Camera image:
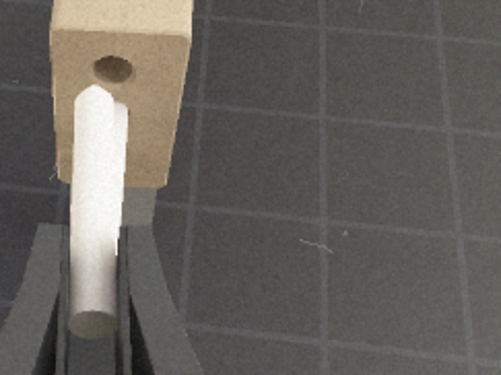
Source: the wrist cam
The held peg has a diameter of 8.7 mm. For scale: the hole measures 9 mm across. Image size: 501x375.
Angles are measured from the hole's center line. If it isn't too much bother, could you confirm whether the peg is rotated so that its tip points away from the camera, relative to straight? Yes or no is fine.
Yes
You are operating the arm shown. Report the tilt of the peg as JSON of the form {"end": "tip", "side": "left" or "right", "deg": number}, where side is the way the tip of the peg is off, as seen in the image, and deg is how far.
{"end": "tip", "side": "left", "deg": 3}
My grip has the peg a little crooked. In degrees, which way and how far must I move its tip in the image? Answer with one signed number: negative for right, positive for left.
-3°
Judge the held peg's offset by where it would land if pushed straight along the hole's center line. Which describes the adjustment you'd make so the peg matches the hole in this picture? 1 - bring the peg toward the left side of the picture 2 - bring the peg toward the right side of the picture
2
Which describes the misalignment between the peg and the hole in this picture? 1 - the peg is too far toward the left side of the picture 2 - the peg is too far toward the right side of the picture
1
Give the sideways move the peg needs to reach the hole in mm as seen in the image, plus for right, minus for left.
+3.7 mm
